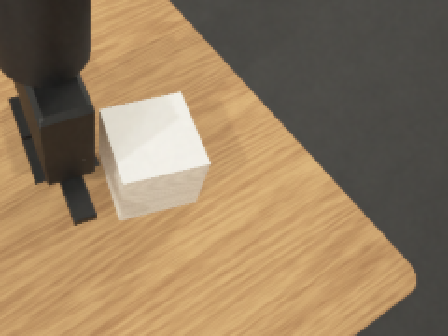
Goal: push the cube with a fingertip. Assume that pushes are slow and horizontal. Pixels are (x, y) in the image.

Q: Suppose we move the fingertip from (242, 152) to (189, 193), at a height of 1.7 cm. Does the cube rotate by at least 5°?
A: Yes

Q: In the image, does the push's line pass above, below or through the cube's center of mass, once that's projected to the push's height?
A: Below it

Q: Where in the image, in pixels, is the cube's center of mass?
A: (149, 157)
